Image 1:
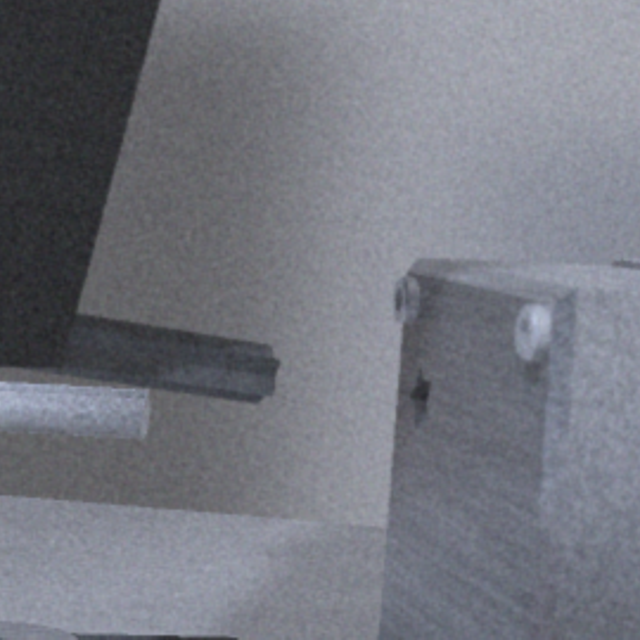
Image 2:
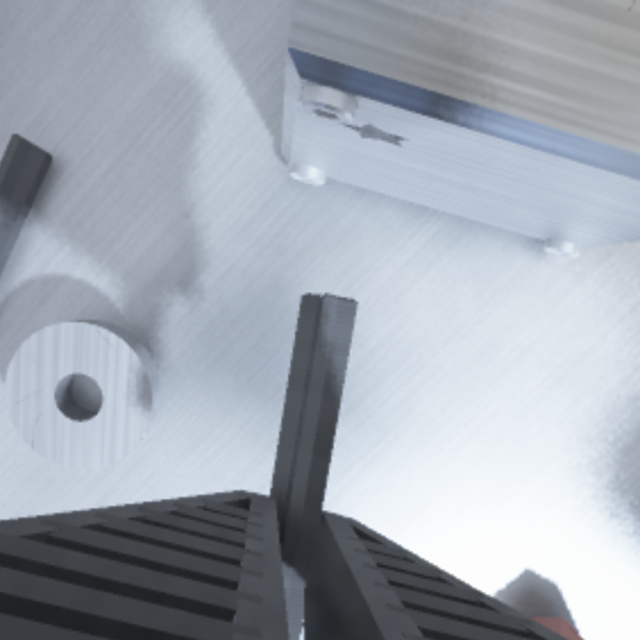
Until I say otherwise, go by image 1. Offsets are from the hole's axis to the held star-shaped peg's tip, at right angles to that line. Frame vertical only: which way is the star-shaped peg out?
Toward the top
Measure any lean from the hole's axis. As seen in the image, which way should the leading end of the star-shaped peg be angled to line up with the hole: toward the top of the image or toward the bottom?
top
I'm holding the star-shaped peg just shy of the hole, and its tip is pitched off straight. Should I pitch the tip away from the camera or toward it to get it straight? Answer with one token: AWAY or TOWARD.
TOWARD
